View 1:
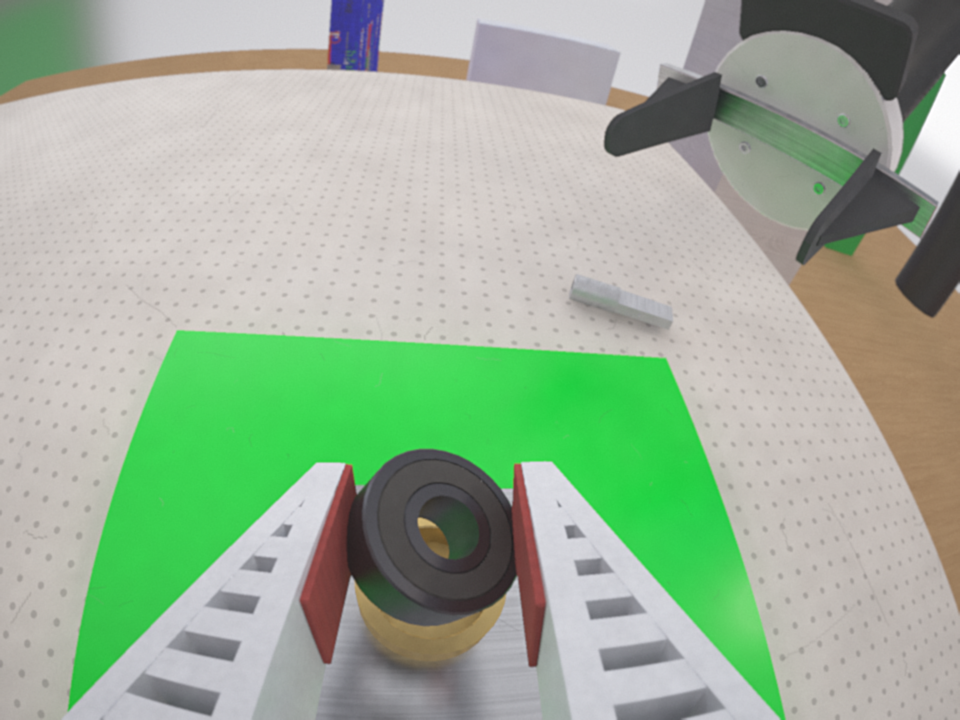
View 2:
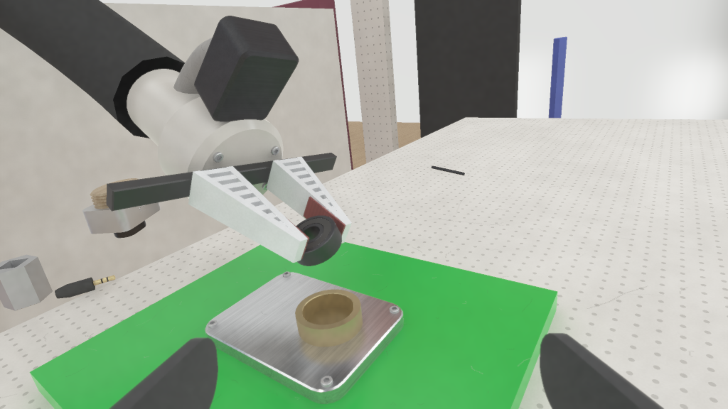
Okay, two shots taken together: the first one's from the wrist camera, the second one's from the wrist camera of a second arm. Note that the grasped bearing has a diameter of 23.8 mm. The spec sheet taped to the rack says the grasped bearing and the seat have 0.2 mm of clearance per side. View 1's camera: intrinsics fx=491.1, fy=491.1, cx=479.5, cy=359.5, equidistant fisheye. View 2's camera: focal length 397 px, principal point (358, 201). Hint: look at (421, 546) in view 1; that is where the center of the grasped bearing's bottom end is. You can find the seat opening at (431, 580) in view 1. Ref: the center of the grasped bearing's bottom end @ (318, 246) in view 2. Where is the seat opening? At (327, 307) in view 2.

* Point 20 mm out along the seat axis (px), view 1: (440, 544)
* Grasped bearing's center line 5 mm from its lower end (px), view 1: (437, 535)
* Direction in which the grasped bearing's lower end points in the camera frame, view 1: [-0.52, 0.59, 0.62]
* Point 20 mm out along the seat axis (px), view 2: (322, 271)
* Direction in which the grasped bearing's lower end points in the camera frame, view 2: [0.34, 0.74, 0.58]
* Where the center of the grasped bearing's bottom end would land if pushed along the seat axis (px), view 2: (326, 301)
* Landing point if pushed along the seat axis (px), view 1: (412, 599)

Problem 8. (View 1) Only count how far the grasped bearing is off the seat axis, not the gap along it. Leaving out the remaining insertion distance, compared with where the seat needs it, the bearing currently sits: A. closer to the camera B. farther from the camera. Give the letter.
A

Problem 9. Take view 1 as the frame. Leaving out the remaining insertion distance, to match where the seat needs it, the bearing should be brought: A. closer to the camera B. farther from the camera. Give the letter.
B

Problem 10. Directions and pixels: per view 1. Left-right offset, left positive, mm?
2.9 mm

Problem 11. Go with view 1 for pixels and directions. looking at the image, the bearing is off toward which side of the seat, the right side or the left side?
the left side

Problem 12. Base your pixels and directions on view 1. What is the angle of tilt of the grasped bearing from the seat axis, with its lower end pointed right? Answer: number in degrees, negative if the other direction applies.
-22

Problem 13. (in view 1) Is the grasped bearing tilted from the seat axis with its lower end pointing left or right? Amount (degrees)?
Left, 22°

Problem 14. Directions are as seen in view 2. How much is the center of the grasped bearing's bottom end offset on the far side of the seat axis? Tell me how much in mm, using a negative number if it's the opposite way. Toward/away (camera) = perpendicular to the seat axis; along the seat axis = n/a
5.8

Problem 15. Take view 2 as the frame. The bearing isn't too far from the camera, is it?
Yes, it is.

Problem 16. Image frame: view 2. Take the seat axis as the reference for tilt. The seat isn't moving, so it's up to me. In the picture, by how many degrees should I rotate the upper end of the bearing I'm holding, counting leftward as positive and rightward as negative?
-17°

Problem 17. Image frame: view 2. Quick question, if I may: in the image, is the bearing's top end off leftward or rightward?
It is off 17° leftward.

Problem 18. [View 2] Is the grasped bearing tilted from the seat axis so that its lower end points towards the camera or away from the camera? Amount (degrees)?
Away, 15°

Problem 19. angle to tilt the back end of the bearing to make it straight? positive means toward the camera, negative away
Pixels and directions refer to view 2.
-15°
